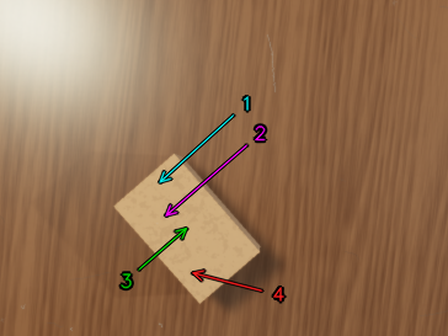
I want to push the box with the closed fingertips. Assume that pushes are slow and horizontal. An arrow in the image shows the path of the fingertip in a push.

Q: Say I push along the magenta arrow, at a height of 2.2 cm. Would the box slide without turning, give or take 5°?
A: No
